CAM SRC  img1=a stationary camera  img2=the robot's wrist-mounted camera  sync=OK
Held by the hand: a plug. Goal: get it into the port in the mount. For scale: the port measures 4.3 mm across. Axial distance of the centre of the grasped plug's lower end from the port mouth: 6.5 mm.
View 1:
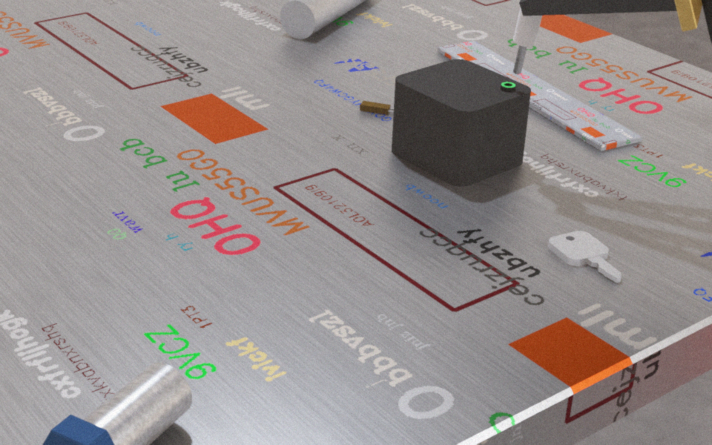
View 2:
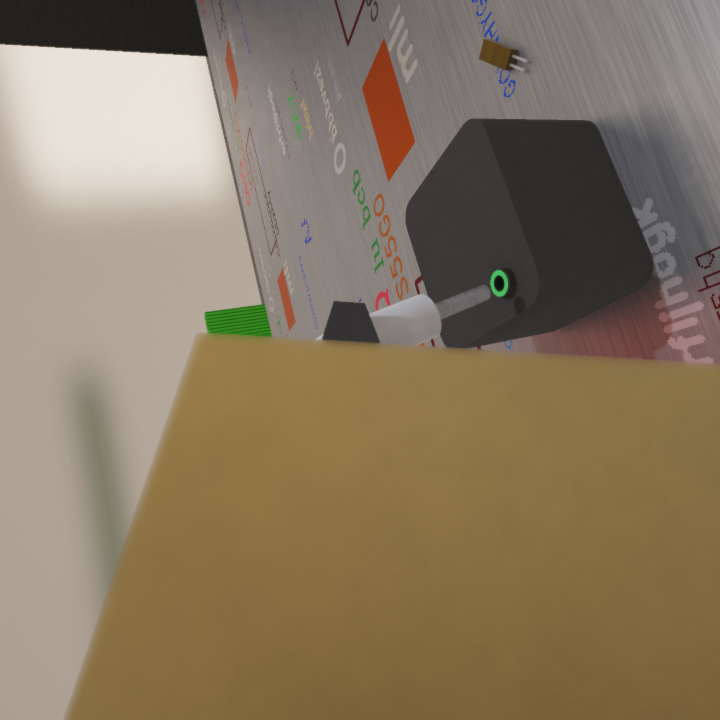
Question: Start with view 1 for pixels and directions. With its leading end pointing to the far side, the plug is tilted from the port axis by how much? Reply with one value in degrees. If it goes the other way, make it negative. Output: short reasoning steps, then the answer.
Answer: If it were straight, the plug would be seen about 69° from end-on
It's seen about 59° from end-on
Its rear end leans 69 - 59 = 10° to the near side, so its leading end points to the far side
Answer: 10

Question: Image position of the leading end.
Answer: [516, 72]

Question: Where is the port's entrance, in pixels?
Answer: [508, 84]

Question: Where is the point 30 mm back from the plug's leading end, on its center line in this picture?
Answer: [529, 18]

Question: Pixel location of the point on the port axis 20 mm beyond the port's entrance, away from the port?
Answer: [512, 46]

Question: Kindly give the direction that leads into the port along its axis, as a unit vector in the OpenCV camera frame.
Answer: [-0.03, 0.87, 0.49]

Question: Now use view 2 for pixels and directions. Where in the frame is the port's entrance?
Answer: [499, 283]

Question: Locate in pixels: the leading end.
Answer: [486, 291]

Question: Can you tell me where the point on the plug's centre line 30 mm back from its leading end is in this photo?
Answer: [383, 333]

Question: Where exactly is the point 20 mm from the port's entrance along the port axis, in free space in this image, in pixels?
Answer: [432, 292]

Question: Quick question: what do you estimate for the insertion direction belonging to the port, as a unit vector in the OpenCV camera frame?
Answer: [0.91, -0.17, 0.37]

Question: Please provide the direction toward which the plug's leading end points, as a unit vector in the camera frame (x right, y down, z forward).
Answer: [0.86, -0.36, 0.35]

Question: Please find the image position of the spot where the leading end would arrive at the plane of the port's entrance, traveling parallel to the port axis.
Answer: [507, 288]

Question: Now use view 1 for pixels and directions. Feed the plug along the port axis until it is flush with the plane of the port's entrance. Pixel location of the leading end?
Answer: [515, 85]

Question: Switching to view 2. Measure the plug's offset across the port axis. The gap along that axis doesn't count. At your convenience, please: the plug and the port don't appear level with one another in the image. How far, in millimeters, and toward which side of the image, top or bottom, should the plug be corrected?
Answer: Toward the top, 1.6 mm

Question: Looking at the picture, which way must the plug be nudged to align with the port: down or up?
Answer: Up
